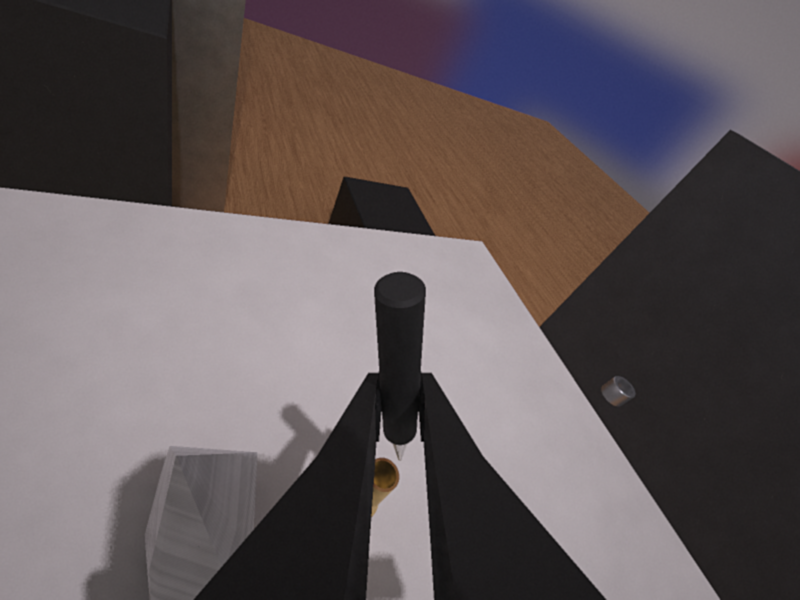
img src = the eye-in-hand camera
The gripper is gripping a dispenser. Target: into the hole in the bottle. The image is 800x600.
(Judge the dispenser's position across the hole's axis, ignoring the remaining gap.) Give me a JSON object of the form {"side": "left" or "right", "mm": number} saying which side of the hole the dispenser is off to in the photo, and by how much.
{"side": "right", "mm": 0.8}

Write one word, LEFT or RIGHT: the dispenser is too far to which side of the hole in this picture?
RIGHT

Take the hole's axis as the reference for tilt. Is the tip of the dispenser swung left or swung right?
It's swung right.
